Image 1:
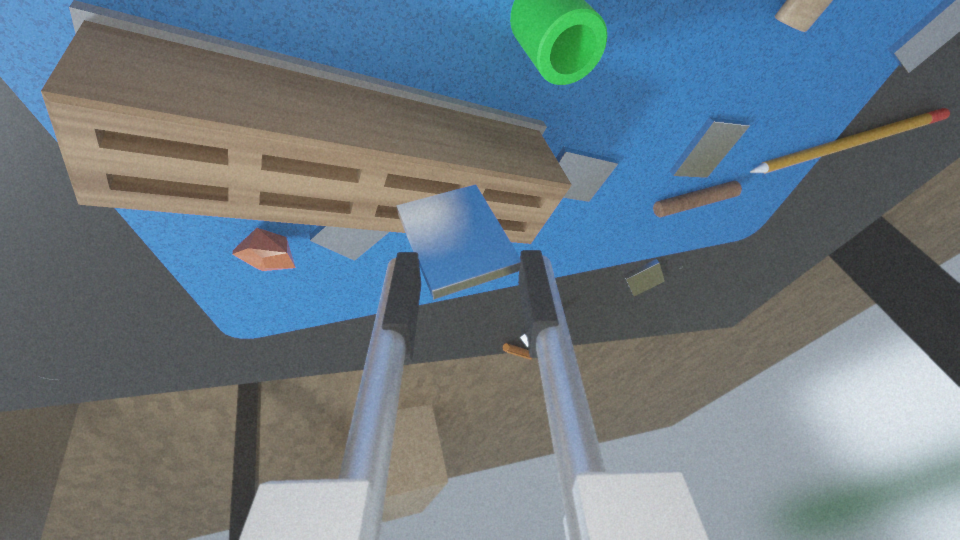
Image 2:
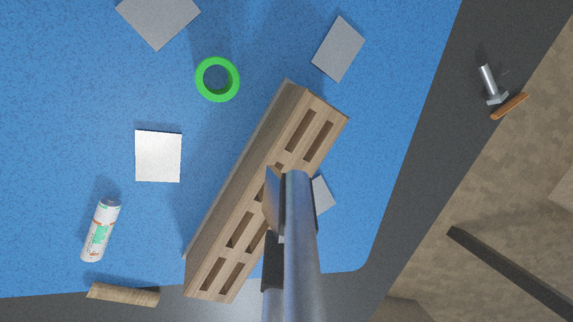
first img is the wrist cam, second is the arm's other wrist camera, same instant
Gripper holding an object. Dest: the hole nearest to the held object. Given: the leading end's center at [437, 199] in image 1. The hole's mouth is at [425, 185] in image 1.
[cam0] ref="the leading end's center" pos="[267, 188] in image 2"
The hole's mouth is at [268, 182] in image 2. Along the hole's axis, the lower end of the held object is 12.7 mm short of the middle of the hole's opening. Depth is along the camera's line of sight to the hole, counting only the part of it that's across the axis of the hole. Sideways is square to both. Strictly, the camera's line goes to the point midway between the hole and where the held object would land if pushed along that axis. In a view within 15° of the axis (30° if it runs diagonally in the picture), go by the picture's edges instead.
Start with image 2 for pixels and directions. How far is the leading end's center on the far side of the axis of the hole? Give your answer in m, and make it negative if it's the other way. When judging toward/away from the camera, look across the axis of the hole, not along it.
-0.0040
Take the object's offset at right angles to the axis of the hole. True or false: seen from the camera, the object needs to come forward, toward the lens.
False
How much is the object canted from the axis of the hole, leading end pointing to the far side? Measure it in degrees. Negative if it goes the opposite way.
+6
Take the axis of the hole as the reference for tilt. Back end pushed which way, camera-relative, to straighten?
Away from the camera.
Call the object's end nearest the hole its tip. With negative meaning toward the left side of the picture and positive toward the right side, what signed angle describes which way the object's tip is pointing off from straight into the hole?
-3°
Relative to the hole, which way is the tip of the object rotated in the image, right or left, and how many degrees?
Left, 3 degrees
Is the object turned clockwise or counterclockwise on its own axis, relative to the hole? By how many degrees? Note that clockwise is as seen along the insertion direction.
counterclockwise, 23°
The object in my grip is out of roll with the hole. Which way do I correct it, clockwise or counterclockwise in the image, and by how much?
Clockwise, by 23°.
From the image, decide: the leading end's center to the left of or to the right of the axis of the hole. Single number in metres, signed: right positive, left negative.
-0.0025
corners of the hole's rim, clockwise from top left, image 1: [387, 173], [465, 185], [459, 197], [383, 186]
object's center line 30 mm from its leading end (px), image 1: [468, 259]
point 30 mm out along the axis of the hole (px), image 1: [443, 243]
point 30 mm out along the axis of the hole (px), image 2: [281, 205]
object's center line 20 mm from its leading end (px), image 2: [276, 200]
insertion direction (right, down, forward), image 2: [-0.30, -0.35, 0.89]
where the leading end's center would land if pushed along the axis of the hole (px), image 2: [263, 179]
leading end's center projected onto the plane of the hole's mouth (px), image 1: [430, 176]
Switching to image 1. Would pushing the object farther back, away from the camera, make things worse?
No
